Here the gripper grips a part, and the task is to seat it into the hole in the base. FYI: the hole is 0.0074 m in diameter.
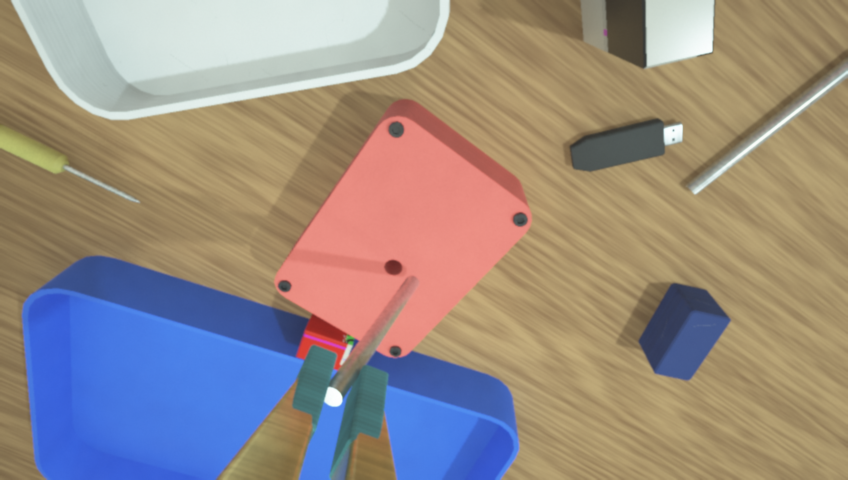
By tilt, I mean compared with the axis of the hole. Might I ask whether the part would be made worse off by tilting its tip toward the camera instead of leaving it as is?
No
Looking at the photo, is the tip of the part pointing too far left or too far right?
It's pointing too far right.
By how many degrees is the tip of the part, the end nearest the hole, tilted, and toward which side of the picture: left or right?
14° to the right
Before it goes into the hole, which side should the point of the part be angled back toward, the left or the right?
It should be angled back toward the left.
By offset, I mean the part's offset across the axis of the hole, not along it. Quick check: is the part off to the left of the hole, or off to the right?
It's off to the right.
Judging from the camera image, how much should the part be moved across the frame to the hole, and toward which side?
8 mm toward the left
